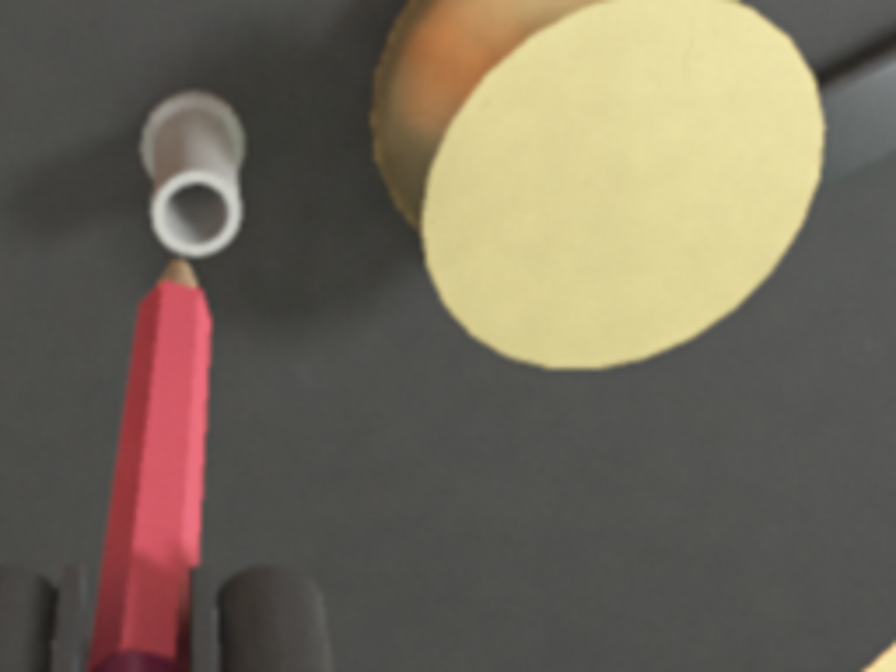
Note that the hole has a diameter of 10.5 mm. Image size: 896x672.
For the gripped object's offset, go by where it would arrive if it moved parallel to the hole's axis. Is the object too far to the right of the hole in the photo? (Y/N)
N
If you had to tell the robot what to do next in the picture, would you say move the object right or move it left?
I'd say move it right.
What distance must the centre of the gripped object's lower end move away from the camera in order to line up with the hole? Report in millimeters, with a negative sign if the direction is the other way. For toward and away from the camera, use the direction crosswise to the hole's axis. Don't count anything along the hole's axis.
0
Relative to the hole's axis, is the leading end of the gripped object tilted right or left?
right
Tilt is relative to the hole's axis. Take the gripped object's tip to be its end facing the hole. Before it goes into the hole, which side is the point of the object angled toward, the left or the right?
It's angled toward the right.
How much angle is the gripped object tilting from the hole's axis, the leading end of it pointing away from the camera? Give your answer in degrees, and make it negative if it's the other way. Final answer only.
1
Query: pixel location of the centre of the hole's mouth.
[196, 214]
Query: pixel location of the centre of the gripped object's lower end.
[180, 256]
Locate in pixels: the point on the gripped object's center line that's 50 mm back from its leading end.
[162, 441]
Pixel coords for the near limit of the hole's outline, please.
[195, 182]
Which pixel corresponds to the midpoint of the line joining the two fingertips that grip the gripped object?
[137, 619]
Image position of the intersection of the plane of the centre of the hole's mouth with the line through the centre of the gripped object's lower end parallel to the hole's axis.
[179, 213]
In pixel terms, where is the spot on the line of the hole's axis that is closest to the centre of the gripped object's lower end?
[198, 257]
